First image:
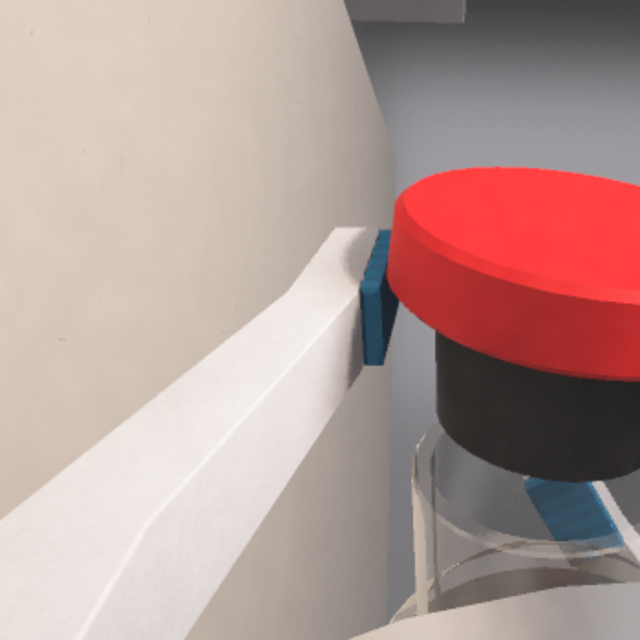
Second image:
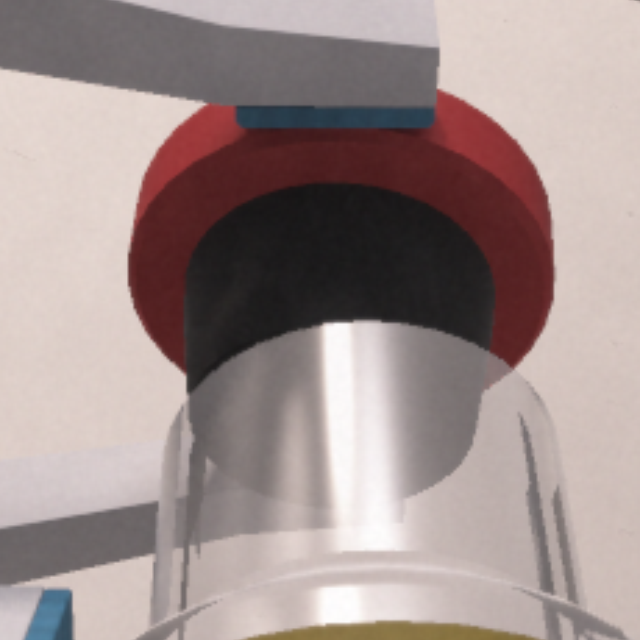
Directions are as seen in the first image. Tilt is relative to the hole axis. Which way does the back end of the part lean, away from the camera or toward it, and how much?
Away from the camera, 4 degrees.

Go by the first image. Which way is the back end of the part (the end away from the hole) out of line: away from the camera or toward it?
Away from the camera

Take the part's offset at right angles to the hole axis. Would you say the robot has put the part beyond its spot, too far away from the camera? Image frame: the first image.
No

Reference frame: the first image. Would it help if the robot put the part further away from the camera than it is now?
Yes

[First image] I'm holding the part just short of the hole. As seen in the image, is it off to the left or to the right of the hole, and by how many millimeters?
To the left, 1 mm

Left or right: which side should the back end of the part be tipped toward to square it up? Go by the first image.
Left
